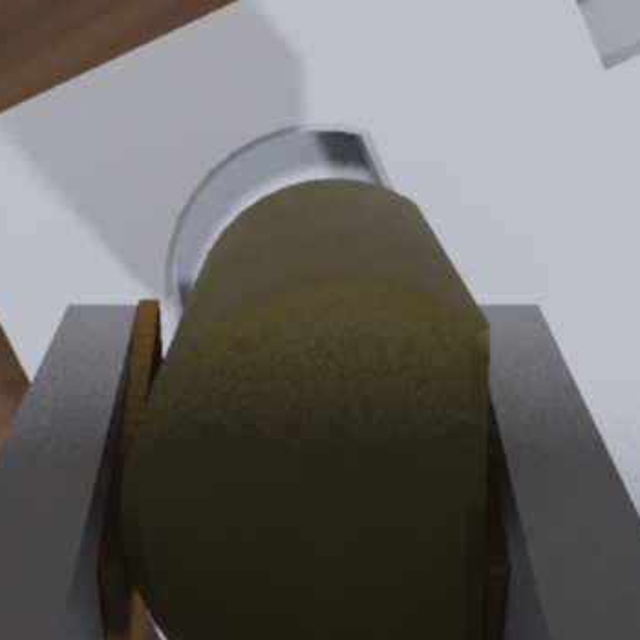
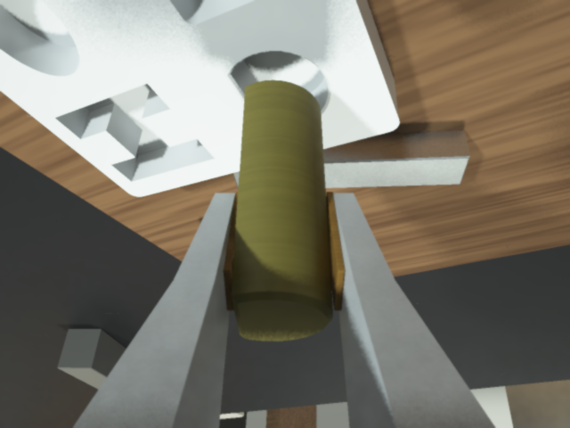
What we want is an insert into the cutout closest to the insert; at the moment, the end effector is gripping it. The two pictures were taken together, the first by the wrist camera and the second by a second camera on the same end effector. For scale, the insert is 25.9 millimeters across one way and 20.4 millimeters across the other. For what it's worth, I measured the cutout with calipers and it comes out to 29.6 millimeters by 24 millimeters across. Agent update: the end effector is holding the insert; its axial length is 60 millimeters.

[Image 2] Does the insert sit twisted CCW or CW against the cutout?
It sits twisted 25° CW.
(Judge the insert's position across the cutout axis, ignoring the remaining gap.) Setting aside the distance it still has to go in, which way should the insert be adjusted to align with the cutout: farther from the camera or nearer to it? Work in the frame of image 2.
Farther
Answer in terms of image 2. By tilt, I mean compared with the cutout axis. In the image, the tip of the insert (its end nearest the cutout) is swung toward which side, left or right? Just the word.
left
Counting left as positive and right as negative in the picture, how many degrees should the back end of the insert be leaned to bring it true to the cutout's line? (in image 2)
2°
